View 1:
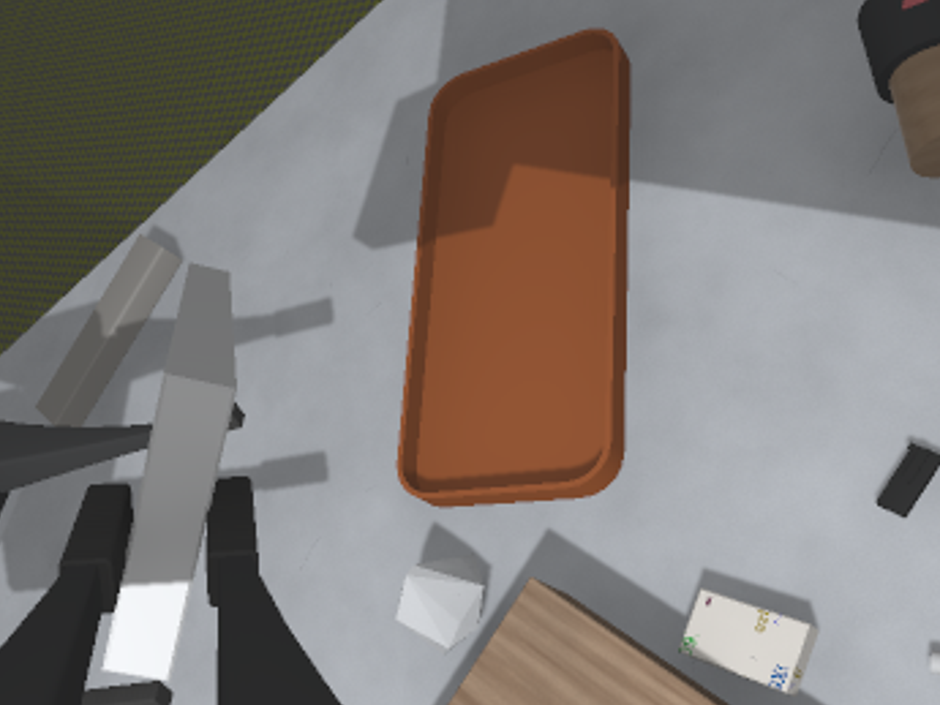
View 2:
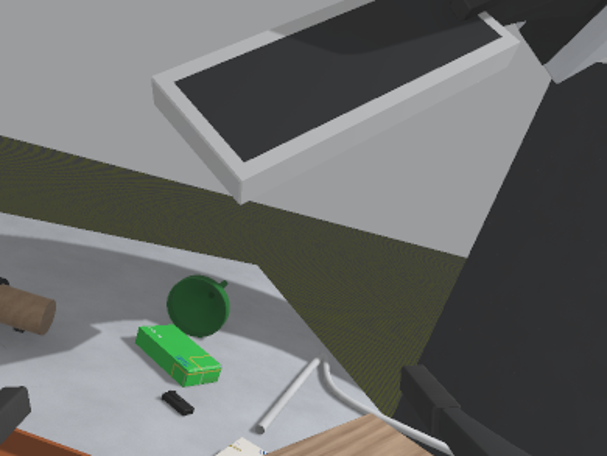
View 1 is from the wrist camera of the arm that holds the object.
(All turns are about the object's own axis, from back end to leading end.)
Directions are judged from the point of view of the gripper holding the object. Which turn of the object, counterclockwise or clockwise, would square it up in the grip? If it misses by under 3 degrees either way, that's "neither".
Counterclockwise

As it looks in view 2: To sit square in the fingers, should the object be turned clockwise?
Yes

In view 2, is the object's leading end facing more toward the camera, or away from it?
Toward

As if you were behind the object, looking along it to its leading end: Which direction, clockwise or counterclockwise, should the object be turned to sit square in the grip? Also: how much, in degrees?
Counterclockwise, 15 degrees
